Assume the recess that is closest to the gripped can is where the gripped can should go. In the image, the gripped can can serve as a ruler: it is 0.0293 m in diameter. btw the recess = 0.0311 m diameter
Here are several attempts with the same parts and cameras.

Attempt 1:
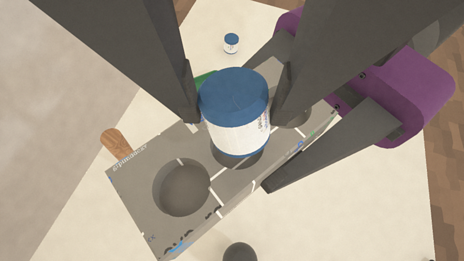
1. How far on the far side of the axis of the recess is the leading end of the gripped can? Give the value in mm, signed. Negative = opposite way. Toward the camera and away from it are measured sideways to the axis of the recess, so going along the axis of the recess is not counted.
-1
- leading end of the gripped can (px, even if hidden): [241, 134]

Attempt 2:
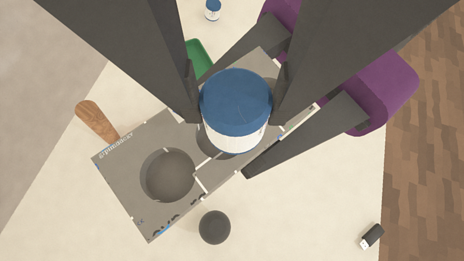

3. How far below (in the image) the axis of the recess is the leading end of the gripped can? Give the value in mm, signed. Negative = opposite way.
+2
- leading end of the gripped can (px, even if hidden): [235, 128]

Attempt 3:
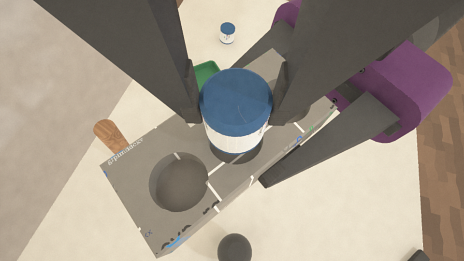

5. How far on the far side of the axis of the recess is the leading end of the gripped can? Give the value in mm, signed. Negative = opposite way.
+1
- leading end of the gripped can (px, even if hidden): [235, 128]
